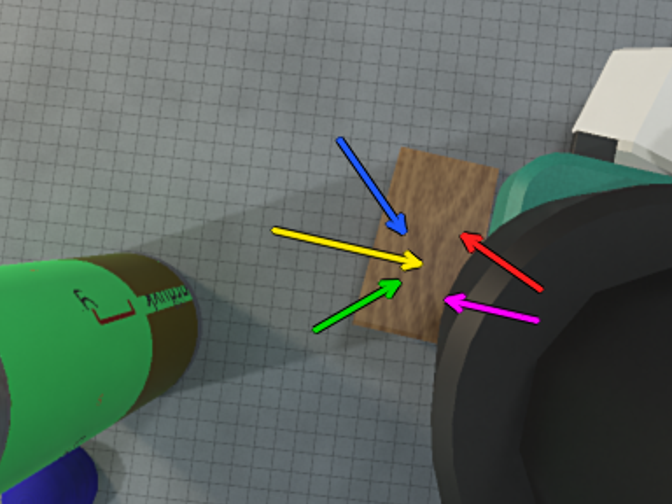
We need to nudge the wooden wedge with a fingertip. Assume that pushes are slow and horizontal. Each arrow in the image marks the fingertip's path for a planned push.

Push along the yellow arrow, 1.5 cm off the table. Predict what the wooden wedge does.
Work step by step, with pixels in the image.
The push goes from (274, 230) to (419, 263).
In the image, it goes mostly right.
The center of mass is at (425, 264).
The push's line passes through the center of mass.
Pushing right, through the center of mass, slides it with almost no turn.
Answer: It slides along with almost no turn.
